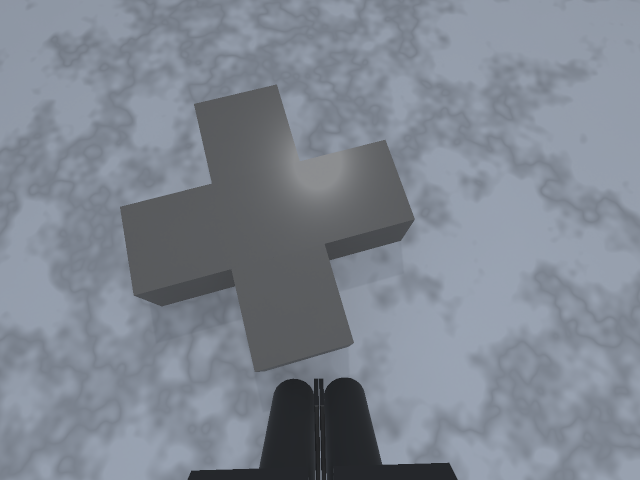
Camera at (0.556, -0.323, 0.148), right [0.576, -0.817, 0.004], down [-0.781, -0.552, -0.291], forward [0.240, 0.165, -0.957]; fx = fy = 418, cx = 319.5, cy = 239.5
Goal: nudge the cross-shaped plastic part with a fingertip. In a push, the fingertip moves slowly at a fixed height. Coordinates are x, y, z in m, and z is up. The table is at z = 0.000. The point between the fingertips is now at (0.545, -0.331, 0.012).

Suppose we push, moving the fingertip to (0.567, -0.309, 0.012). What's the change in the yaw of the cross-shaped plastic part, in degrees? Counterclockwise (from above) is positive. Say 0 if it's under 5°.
0
